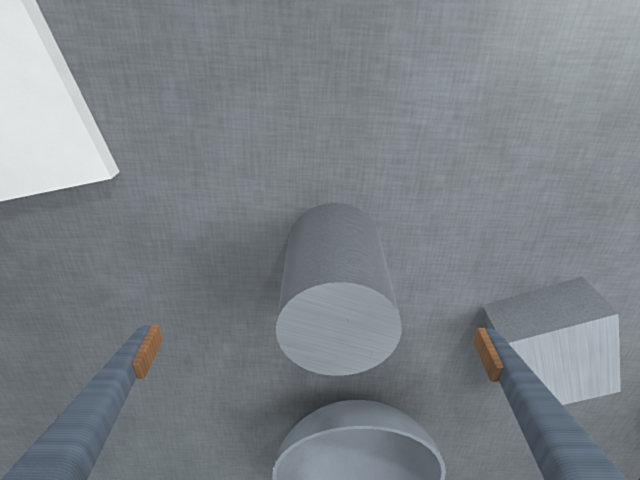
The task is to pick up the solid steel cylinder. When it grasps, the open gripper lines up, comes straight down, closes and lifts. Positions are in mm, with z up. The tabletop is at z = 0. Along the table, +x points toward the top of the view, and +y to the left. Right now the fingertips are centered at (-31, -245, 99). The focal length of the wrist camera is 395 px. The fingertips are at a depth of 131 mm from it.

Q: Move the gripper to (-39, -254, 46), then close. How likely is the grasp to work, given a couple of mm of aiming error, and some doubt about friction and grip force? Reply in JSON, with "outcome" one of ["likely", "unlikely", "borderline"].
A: {"outcome": "unlikely"}
